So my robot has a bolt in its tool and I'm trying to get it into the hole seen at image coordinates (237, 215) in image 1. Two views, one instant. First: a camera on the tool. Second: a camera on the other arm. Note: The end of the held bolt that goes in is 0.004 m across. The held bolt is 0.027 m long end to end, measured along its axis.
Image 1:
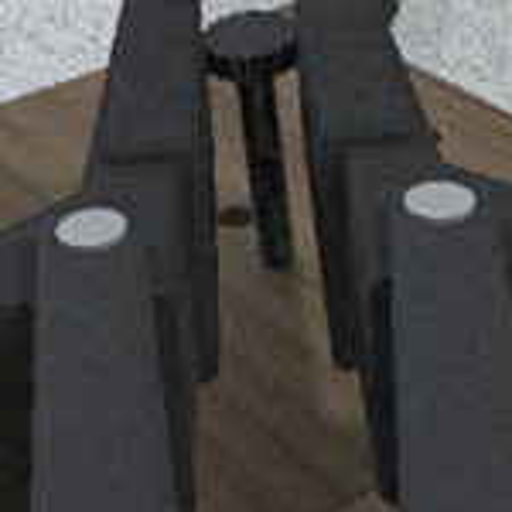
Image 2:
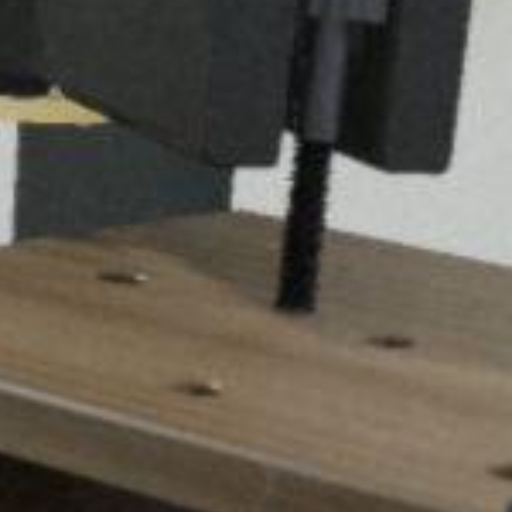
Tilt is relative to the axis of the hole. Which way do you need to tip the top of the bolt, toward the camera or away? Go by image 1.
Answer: away
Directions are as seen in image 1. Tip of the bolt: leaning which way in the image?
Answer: Right
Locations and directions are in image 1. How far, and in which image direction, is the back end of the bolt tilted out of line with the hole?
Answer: 2.3° to the left
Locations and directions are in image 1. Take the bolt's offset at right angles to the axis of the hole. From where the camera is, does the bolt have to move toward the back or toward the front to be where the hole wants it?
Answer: back
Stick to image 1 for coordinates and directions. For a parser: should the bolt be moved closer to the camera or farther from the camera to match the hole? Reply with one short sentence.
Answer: It should be moved farther from the camera.
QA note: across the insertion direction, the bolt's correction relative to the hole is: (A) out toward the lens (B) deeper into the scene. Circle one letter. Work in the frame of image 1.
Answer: B
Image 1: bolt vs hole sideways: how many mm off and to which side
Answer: 4.0 mm, right
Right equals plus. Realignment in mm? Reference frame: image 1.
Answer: -4.0 mm
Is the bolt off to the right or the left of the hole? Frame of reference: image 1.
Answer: It's off to the right.
